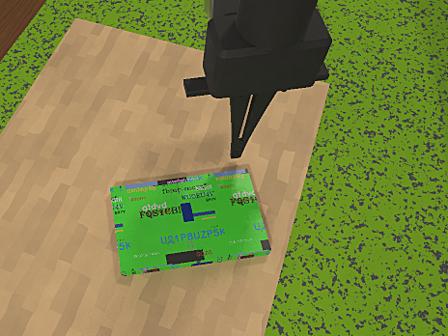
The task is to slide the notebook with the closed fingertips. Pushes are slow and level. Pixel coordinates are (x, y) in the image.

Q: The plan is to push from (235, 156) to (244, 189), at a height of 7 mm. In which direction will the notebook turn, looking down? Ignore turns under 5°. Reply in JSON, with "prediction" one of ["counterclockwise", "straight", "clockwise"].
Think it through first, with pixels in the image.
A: In the image, it goes mostly down.
The center of mass is at (187, 220).
The push's line passes right of the center of mass.
Pushing down, right of the center of mass, turns it clockwise.
Answer: {"prediction": "clockwise"}
